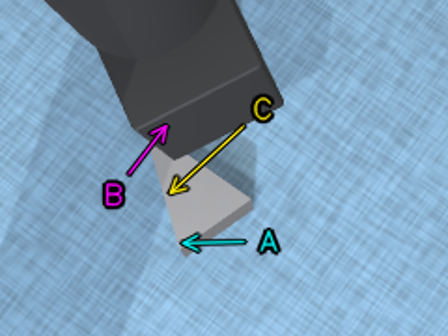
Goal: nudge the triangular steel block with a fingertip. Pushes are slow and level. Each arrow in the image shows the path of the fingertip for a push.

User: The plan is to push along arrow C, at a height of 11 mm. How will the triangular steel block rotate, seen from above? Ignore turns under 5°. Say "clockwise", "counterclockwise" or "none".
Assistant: counterclockwise
